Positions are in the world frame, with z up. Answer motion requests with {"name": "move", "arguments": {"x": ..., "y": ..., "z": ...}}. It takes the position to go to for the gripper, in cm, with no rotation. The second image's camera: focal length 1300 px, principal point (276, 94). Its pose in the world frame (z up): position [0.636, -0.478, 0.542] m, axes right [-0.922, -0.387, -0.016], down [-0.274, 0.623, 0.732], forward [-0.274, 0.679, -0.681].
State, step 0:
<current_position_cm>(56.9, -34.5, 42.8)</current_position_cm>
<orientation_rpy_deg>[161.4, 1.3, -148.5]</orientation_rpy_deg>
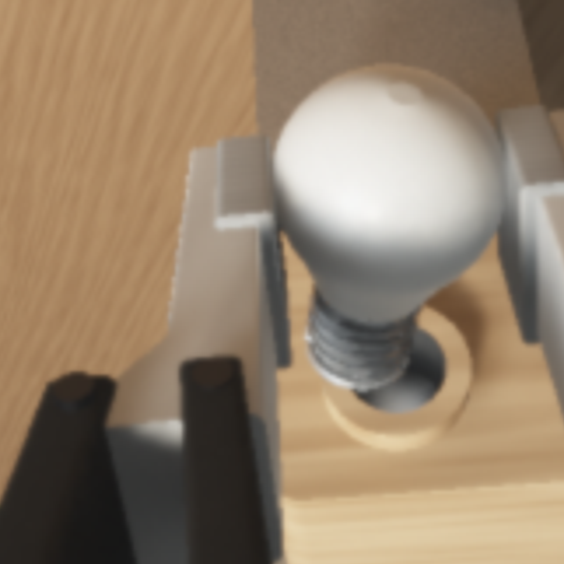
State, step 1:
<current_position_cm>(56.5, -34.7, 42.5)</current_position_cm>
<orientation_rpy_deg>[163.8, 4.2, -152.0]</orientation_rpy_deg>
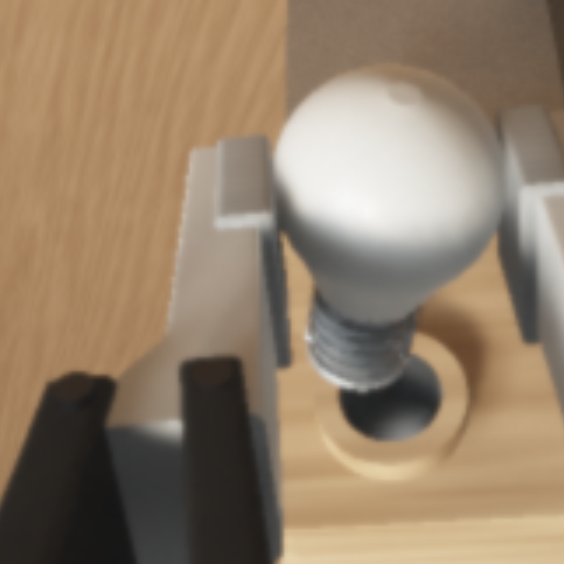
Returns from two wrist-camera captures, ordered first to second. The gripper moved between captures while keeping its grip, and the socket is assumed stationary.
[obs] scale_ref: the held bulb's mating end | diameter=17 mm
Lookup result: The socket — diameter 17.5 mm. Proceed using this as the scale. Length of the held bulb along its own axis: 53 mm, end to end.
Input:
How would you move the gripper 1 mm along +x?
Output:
{"name": "move", "arguments": {"x": 56.6, "y": -34.7, "z": 42.5}}
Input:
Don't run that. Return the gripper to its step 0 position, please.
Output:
{"name": "move", "arguments": {"x": 56.9, "y": -34.5, "z": 42.8}}
